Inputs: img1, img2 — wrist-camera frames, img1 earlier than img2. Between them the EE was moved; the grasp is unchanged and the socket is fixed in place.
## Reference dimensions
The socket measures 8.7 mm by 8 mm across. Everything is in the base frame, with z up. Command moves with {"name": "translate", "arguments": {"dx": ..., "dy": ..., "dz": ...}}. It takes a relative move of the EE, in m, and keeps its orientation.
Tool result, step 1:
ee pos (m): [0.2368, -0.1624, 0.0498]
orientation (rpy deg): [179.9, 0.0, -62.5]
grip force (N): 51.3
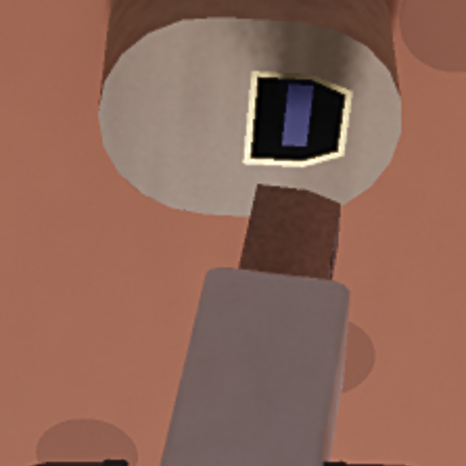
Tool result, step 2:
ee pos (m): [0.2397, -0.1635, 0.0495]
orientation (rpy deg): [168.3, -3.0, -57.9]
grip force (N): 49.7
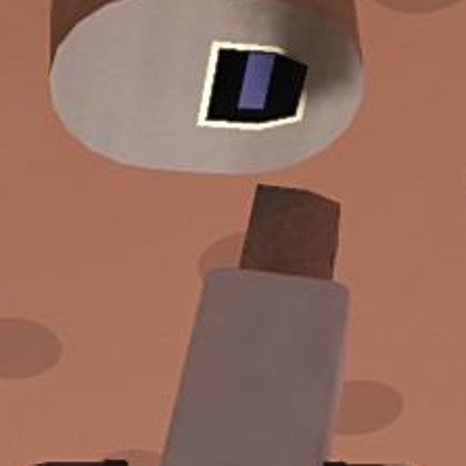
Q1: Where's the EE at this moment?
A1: [0.2397, -0.1635, 0.0495]
